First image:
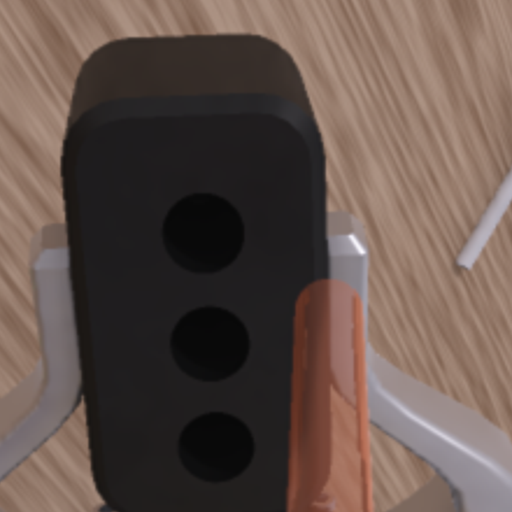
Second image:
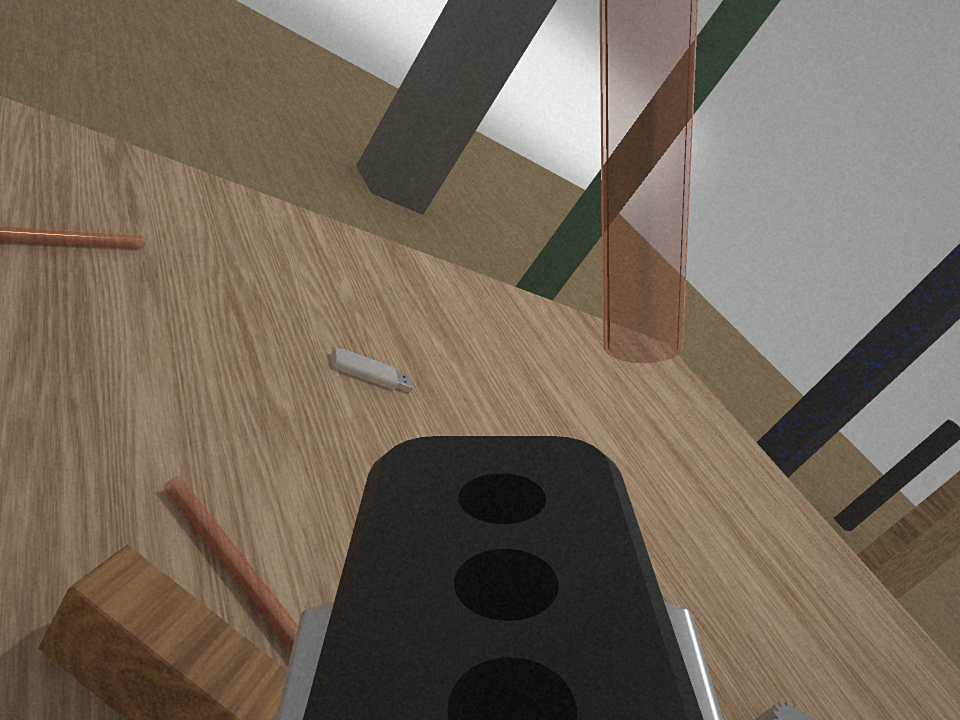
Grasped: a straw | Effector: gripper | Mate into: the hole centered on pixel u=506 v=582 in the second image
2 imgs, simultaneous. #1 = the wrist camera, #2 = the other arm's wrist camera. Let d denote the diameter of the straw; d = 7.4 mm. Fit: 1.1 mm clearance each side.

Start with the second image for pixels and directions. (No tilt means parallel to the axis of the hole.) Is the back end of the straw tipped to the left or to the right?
left

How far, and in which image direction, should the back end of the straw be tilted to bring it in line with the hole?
5° to the right

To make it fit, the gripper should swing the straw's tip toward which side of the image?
Left

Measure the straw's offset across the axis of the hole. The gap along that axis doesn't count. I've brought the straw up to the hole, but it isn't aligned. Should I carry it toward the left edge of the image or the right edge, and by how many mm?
The left edge, 11 mm

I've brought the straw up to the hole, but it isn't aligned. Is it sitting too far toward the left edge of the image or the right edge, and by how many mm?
The right edge, 11 mm

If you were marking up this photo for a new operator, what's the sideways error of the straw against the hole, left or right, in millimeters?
Right, 11 mm

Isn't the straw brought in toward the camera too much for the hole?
No

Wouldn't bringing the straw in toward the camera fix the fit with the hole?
Yes

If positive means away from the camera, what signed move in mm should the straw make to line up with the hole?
-12 mm

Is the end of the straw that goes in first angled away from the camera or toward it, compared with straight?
away

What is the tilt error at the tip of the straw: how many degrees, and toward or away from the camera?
3° away from the camera

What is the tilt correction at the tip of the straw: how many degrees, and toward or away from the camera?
3° toward the camera
